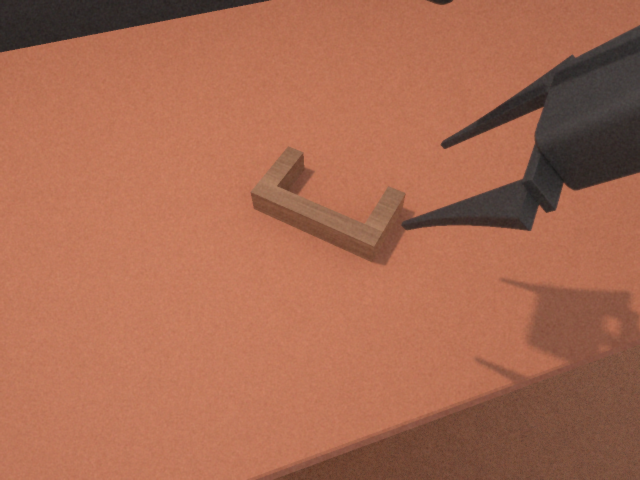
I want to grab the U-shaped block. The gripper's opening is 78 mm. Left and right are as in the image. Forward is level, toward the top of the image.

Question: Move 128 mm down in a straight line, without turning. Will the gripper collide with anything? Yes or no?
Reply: No
